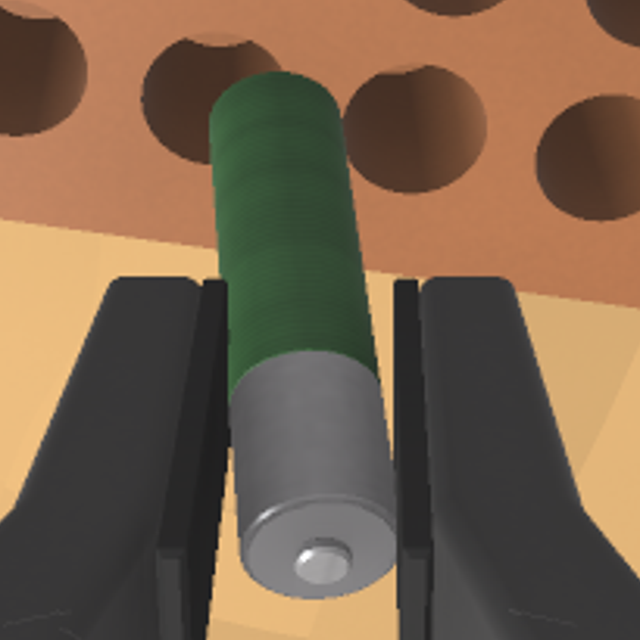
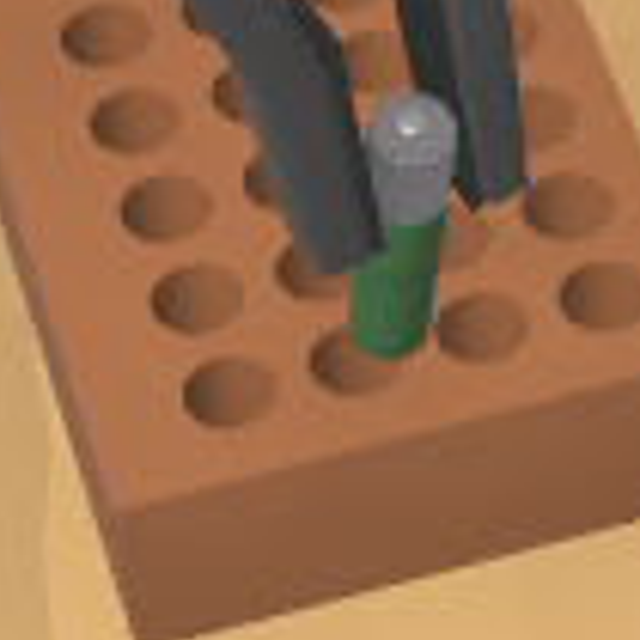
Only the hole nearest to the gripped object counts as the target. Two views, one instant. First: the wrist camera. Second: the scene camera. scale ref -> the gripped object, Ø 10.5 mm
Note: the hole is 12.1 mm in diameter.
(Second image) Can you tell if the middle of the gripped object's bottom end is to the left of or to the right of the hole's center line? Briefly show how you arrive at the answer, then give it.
Tip at (388, 325), hole at (356, 359)
Gap along the axis ≈ 3.9 mm
Pushed straight in, it lands at (390, 345)
Its miss has a component of 34.7 px to the right
Scale that way ≈ 7.96 px/mm
Offset = 34.7 / 7.96 = 4.4 mm
Final answer: Right
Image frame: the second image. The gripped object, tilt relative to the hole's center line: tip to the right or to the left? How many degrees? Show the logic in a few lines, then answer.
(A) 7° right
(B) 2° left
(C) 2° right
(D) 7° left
Tip at (388, 325)
30 mm back along its center line: (405, 193)
If it were straight, that would be at (372, 162)
The difference has a component of 30.0 px to the right
At about 8.32 px/mm, that's 30.0 / 8.32 = 3.6 mm
Its tail end leans asin(3.6 / 30) = 7° that way, so its tip points to the left
Final answer: D
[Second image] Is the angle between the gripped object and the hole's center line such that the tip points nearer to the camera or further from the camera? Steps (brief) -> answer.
If it were straight, the gripped object would be seen about 41° from end-on
It's seen about 32° from end-on
Its tail end leans 41 - 32 = 9° nearer to the camera, so its tip points further from the camera
Final answer: Further
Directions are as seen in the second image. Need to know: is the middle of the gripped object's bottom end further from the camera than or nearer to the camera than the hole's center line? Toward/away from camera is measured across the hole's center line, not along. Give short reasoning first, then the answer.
The second image: tip at (388, 325), hole at (356, 359)
The first image: tip at (274, 121), hole at (216, 100)
Let g be the gap along the axis, d the offset away from the second image's camera, and s the offset to the right in the second image
s ≈ 4.4 mm
In the second image it looks 3.8 mm out along the axis: 0.65 g + 0.76 d = 3.8
In the first image it looks 1.5 mm out along the axis: 0.45 g - 0.85 d + 0.29 s = 1.5
Solving: g = 3.8 mm, d = 1.7 mm
Final answer: Further
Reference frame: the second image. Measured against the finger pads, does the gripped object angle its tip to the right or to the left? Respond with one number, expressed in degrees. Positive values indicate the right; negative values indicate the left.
-6
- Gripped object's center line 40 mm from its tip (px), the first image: (317, 504)
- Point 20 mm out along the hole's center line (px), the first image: (213, 223)
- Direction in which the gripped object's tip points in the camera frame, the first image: [-0.10, -0.68, 0.72]
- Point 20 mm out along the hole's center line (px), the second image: (345, 253)
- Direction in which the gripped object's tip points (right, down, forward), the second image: [-0.13, 0.52, 0.84]
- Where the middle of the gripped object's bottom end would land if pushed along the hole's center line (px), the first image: (274, 99)
